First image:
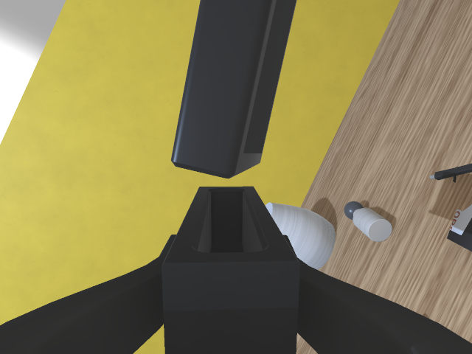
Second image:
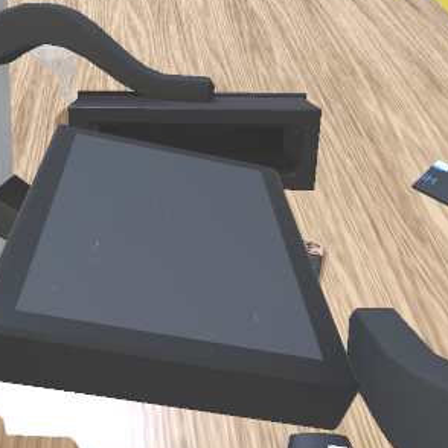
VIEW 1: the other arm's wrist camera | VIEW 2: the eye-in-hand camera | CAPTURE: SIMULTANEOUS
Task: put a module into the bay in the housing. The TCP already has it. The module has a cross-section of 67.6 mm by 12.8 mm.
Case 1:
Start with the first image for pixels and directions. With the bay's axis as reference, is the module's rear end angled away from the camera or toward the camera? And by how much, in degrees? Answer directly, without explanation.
Away, 1°

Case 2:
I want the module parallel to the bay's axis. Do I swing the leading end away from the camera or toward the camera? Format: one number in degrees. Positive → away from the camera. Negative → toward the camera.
1

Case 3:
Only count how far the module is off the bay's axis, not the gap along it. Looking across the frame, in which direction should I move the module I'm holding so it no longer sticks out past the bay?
To the left.

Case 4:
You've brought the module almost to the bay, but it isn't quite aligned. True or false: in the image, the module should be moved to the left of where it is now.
True

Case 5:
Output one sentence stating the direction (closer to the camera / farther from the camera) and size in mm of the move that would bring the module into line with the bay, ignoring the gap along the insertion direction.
Move it 9.2 mm farther from the camera.

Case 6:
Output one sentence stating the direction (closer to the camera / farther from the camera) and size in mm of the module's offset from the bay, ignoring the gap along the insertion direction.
The module is 9.2 mm closer to the camera.

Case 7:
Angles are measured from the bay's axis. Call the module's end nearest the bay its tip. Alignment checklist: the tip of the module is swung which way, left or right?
left

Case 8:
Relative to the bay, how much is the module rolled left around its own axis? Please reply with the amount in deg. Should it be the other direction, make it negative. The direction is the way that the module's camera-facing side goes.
12

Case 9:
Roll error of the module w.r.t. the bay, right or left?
Left

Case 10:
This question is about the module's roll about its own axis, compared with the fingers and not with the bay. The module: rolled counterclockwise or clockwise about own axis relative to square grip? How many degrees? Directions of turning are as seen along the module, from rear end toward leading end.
Clockwise, 13°
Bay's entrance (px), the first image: (228, 208)
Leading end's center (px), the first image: (231, 164)
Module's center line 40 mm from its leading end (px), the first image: (260, 29)
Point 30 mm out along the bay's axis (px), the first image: (228, 120)
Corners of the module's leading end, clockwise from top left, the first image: (173, 166), (233, 158), (257, 164), (228, 179)
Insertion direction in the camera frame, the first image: [0.00, 0.99, 0.15]
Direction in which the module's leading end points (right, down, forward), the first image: [-0.21, 0.97, 0.12]
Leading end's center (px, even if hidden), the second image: (165, 164)
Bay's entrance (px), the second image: (194, 149)
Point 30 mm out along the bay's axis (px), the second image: (198, 173)
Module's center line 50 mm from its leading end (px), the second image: (166, 262)
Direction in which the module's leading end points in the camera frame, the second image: [-0.01, -0.50, 0.87]
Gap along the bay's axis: 16.2 mm
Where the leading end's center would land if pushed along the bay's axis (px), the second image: (166, 152)
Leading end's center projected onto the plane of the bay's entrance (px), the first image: (231, 215)

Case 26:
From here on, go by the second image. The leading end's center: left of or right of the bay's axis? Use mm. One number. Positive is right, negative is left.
-9.2

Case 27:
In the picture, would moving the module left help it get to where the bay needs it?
No
